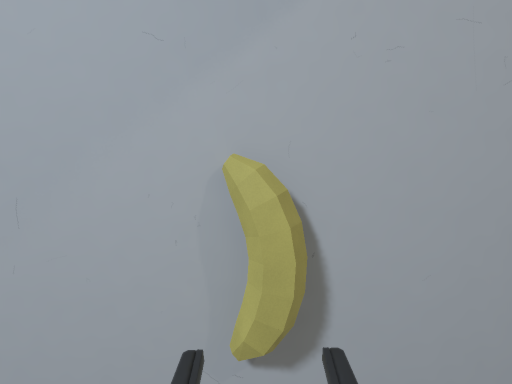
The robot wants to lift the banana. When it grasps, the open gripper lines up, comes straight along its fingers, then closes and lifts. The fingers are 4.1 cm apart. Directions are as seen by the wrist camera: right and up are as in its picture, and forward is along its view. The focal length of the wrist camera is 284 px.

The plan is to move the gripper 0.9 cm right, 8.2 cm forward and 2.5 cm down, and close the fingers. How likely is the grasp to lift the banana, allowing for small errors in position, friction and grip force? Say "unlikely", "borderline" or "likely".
unlikely
